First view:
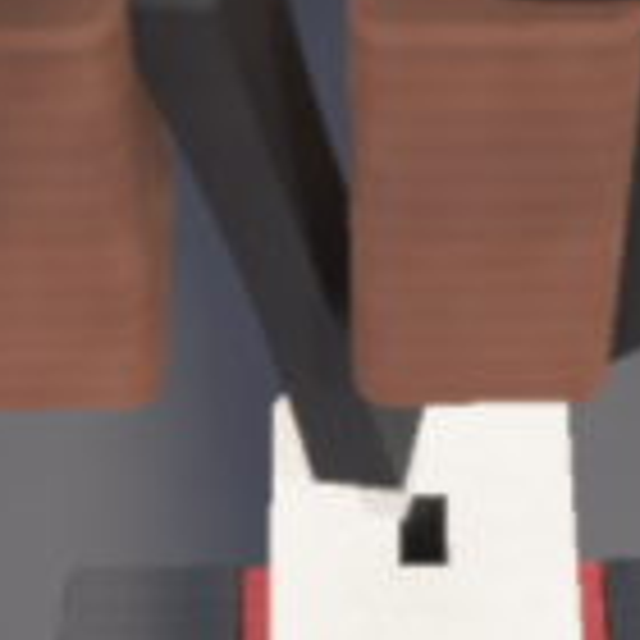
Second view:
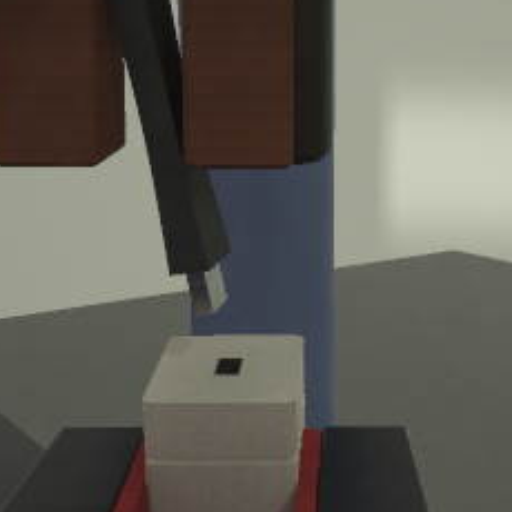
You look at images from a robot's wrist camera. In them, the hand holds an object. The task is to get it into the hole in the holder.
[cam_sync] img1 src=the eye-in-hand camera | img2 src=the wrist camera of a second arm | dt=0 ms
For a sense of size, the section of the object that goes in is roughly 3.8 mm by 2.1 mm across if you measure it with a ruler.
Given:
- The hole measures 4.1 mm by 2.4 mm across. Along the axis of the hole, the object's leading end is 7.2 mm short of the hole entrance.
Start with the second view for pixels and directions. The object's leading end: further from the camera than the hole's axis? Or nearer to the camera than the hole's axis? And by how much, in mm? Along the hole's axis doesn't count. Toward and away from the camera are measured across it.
1 mm nearer
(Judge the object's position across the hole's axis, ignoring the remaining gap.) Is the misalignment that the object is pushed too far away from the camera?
No
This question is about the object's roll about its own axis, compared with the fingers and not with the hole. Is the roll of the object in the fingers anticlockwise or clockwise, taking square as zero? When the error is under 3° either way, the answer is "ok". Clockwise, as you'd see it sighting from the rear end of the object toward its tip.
Clockwise
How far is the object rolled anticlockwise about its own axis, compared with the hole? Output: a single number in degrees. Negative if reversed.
-14.7
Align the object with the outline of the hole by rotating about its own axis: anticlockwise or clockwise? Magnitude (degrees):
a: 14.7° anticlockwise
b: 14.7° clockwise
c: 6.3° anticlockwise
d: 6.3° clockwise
a
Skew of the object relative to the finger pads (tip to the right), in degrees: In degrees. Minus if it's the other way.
11.8
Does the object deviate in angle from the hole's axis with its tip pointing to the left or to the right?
Right
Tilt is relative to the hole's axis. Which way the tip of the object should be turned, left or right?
It should be turned to the left.
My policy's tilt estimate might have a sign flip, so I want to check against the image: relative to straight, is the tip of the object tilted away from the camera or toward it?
The tip is tilted toward the camera.
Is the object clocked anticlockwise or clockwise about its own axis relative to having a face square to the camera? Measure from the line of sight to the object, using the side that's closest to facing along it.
Clockwise
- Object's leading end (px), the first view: (394, 484)
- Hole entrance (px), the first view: (423, 530)
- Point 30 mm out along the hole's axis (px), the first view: (421, 167)
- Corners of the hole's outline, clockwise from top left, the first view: (399, 496), (445, 495), (447, 565), (400, 565)
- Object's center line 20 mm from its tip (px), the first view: (298, 242)
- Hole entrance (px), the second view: (228, 366)
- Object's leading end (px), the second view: (211, 307)
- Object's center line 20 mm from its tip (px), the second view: (168, 120)
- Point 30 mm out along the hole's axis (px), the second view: (220, 87)
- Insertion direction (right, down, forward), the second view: [0.01, 0.98, 0.18]
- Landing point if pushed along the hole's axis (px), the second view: (213, 372)
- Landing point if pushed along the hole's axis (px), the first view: (396, 557)
